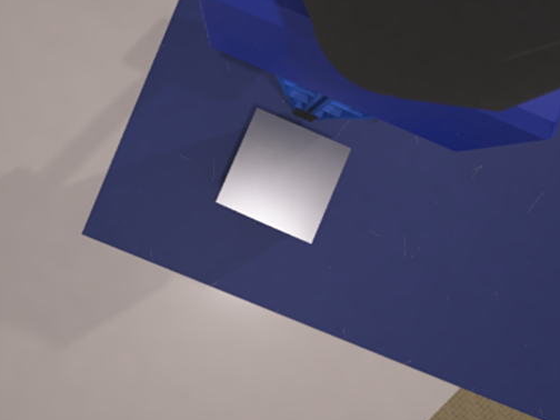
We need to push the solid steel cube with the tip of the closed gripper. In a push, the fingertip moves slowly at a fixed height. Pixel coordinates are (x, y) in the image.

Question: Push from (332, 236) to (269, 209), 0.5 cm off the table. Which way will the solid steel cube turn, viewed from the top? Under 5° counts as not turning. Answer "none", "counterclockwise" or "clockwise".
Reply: clockwise

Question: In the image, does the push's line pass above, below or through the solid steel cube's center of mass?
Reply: Below it

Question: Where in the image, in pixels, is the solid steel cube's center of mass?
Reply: (279, 175)

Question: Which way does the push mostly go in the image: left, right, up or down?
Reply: left
